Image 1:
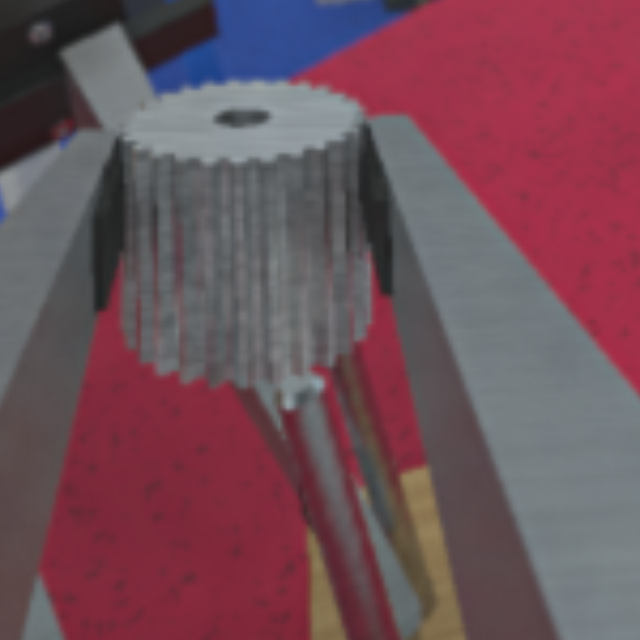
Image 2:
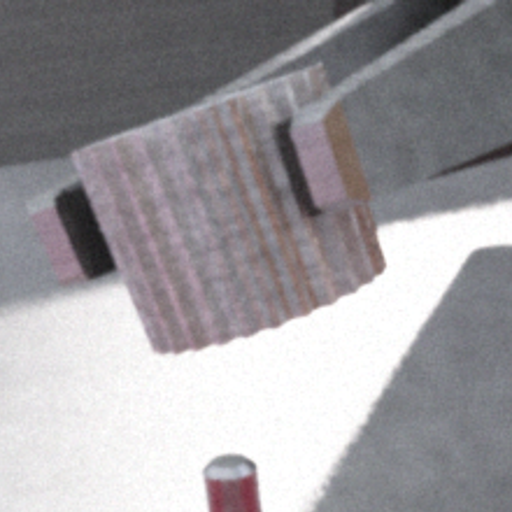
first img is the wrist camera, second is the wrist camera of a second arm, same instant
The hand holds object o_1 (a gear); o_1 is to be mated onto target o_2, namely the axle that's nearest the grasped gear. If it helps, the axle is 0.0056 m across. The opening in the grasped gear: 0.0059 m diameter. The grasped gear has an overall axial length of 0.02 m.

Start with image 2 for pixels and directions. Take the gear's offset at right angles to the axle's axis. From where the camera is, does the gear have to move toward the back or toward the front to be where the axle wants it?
front
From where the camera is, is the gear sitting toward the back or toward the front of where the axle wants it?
back
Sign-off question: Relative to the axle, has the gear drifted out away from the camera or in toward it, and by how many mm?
Out away from the camera, 7 mm
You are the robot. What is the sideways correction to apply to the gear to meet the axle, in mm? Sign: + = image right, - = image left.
-6 mm
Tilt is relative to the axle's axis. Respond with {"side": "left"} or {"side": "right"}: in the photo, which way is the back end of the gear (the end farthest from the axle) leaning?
{"side": "left"}
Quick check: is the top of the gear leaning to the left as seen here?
Yes.
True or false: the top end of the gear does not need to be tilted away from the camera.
True
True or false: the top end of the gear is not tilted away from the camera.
False
